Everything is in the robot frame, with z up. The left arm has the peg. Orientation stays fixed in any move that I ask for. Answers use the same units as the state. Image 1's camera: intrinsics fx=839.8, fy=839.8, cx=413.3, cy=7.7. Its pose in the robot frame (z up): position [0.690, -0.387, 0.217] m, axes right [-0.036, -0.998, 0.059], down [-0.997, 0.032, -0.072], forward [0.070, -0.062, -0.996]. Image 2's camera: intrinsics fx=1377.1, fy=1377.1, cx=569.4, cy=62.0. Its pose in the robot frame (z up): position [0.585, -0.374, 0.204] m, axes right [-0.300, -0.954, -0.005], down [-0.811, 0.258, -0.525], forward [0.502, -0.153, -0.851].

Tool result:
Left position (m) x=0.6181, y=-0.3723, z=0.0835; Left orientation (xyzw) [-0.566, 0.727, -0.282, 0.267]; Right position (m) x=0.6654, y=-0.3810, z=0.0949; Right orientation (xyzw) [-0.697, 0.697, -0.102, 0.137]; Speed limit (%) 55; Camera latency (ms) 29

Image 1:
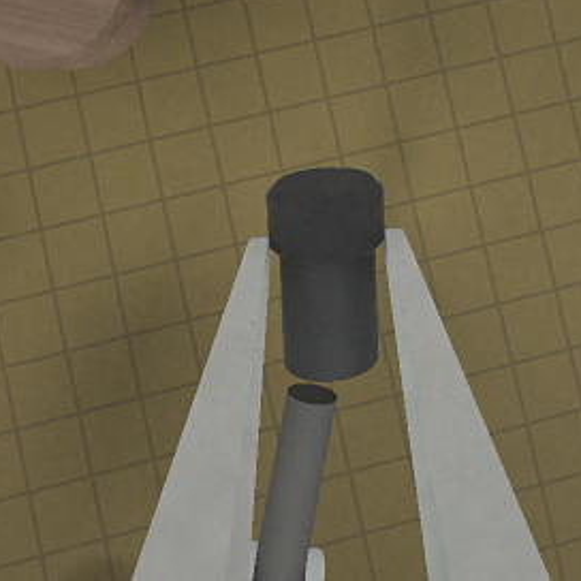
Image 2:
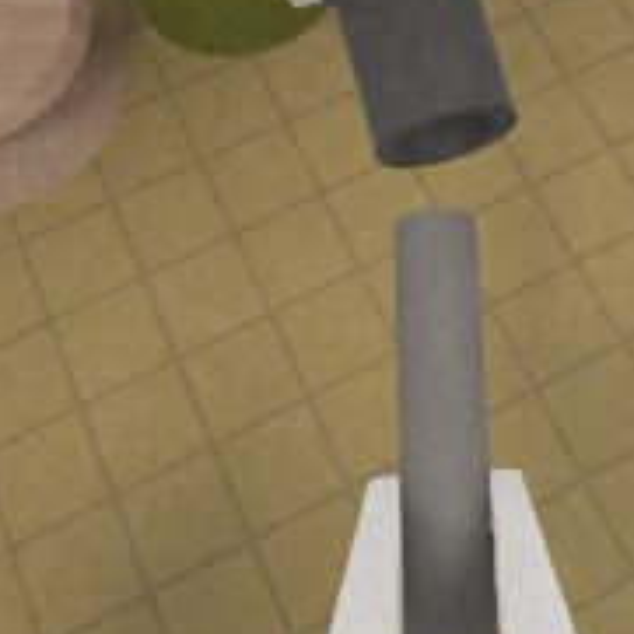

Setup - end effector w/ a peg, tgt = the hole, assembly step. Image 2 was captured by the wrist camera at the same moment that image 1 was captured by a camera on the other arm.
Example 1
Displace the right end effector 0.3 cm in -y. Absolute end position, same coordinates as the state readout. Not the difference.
x=0.6654, y=-0.3840, z=0.0949
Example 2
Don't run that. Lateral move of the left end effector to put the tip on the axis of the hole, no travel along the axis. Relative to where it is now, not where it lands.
x=-0.0005, y=-0.0032, z=0.0027
